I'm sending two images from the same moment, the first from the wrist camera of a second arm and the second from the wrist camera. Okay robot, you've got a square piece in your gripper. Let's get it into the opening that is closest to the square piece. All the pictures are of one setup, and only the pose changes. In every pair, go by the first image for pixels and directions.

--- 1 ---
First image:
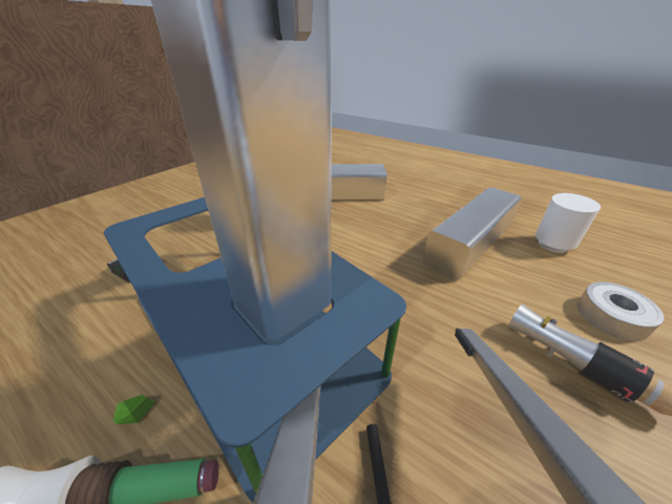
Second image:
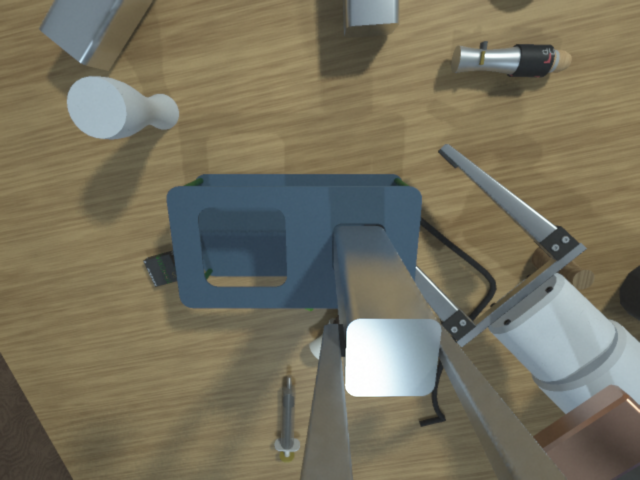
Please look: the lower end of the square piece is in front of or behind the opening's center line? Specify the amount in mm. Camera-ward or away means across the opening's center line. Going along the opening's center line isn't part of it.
0.0 mm
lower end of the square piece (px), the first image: (282, 299)
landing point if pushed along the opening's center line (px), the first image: (282, 302)

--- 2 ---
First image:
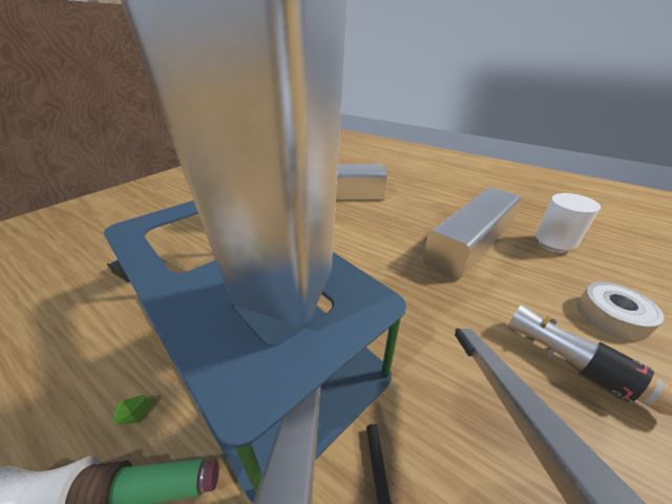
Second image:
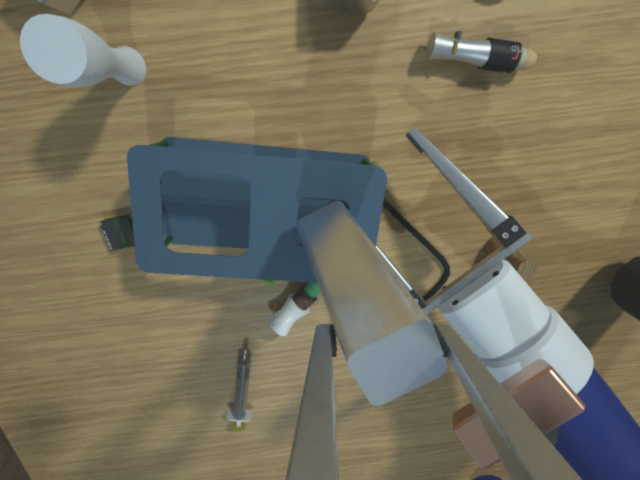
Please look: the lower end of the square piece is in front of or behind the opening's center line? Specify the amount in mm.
2.4 mm in front
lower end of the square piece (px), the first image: (283, 281)
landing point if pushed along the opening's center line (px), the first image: (286, 305)

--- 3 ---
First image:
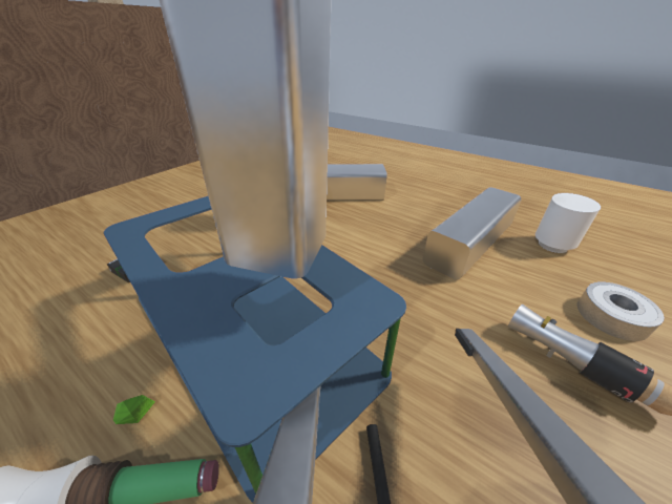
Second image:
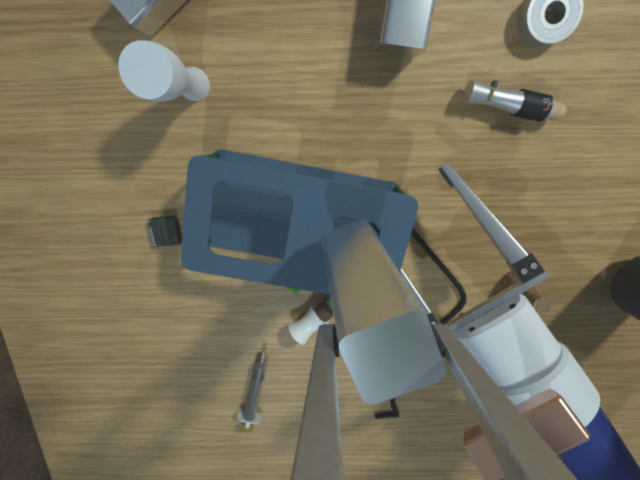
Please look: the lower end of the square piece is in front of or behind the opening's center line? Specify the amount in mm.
7.1 mm behind
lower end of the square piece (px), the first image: (278, 245)
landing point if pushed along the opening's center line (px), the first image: (284, 291)
